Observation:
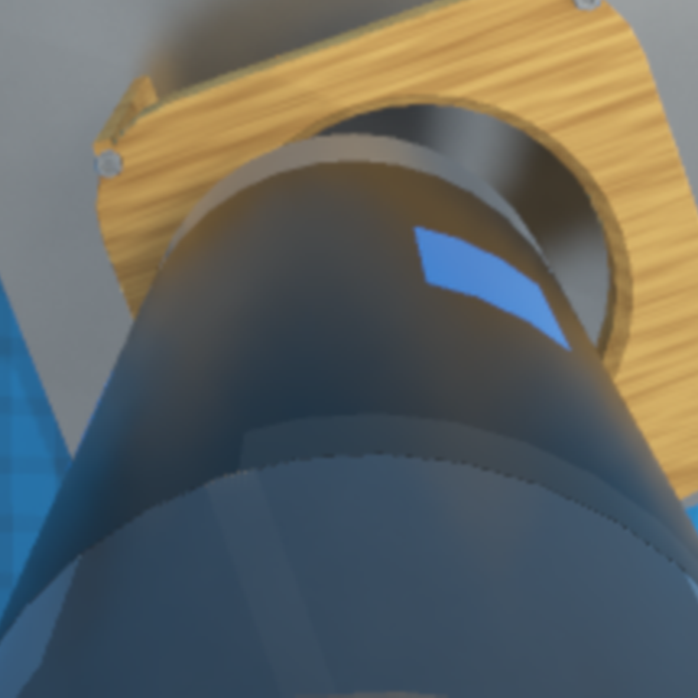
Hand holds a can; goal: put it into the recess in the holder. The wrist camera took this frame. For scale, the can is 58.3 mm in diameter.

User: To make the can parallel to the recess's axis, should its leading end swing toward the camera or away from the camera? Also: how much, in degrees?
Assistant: toward, 4.0°

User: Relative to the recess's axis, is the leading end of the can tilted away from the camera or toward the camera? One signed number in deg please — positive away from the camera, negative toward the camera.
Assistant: 4.0
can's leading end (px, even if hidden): (352, 333)
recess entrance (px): (421, 300)
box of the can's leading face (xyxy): [163, 145, 543, 519]
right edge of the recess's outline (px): (618, 273)
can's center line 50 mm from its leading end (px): (360, 527)
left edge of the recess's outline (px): (227, 326)
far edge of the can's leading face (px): (380, 518)
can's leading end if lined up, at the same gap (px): (428, 330)
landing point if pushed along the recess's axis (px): (350, 303)
